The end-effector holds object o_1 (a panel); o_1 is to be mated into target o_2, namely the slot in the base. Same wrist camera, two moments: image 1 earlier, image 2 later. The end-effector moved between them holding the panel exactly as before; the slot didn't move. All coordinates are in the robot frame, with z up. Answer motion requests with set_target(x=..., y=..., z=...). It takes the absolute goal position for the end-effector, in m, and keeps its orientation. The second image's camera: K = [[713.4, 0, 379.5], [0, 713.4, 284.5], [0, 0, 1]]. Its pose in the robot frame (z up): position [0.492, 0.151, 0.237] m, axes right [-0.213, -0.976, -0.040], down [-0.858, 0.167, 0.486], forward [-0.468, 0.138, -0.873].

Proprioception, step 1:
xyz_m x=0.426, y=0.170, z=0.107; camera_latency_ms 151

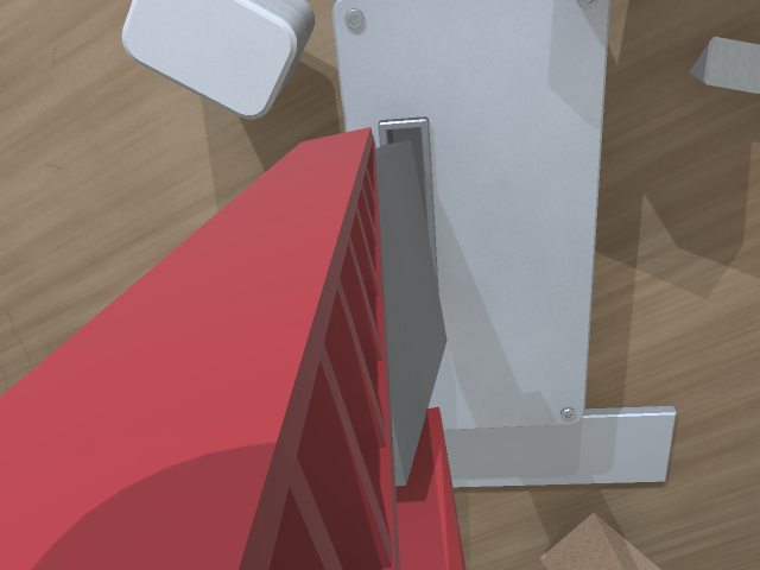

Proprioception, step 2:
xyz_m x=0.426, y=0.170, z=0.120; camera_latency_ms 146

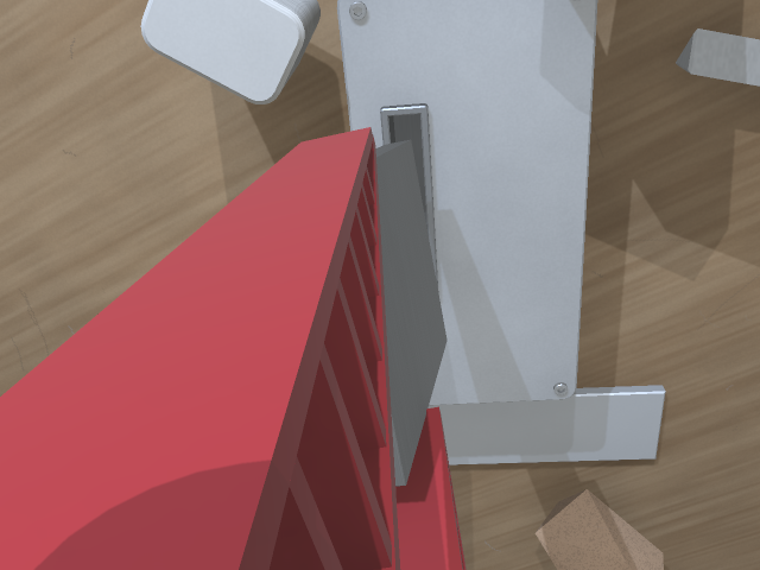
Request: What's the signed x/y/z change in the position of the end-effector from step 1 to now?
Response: x=0.000, y=0.000, z=0.013

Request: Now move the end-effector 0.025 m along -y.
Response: set_target(x=0.426, y=0.145, z=0.120)

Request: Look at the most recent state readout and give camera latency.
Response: 146 ms
